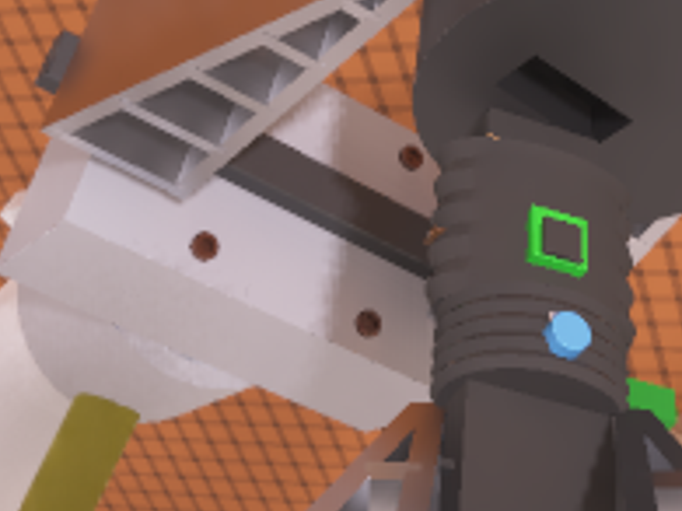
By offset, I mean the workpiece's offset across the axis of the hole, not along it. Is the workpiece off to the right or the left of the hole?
It's off to the left.
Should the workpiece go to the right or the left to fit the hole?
It should go to the right.
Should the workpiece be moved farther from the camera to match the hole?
No
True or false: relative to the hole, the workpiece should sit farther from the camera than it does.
False
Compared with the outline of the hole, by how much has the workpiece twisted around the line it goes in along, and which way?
Anticlockwise, 19°.
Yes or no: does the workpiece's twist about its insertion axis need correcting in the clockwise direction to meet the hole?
Yes
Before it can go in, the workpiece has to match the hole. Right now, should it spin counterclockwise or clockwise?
clockwise
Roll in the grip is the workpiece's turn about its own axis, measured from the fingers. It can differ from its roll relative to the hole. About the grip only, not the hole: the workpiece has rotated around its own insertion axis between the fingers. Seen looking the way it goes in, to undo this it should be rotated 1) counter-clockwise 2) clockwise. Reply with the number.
1
